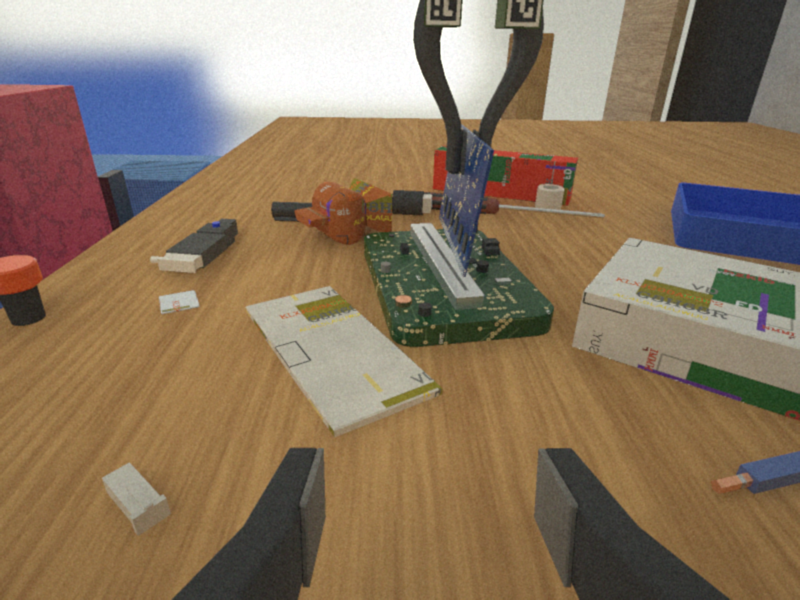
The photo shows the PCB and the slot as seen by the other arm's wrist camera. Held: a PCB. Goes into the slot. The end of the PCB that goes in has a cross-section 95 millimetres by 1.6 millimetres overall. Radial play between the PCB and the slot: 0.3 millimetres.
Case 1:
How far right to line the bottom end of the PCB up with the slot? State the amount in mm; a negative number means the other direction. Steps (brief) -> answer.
Lower end at x=450, y=243, slot at x=441, y=253
Gap along the axis ≈ 6.5 mm
Pushed straight in, it lands at x=449, y=253
Its miss has a component of 7.8 px right
Scale that way ≈ 1.73 px/mm
Offset = 7.8 / 1.73 = 4.5 mm
Final answer: -4.5
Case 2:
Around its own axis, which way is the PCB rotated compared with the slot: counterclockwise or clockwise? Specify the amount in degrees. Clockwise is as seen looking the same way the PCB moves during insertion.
clockwise, 8 degrees
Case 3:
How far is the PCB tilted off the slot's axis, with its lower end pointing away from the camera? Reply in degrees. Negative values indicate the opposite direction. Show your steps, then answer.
If it were straight, the PCB would be seen about 69° from end-on
It's seen about 72° from end-on
Its tail end leans 72 - 69 = 3° away from the camera, so its lower end points towards the camera
Final answer: -3
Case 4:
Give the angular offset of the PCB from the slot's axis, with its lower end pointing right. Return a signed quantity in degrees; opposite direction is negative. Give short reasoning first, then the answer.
Lower end at x=450, y=243
50 mm back along its center line: x=468, y=154
If it were straight, that would be at x=456, y=154
The difference has a component of 12.3 px right
At about 1.9 px/mm, that's 12.3 / 1.9 = 6.5 mm
Its tail end leans asin(6.5 / 50) = 7° that way, so its lower end points left
Final answer: -7
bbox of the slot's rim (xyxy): [422, 227, 467, 288]
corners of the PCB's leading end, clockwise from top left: x=439, y=219, x=441, y=219, x=464, y=275, x=461, y=274
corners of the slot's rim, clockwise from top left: x=422, y=227, x=425, y=227, x=467, y=288, x=463, y=288
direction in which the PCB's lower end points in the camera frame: [-0.15, 0.89, 0.44]
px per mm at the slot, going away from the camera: 0.7
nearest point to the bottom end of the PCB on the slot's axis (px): x=442, y=243
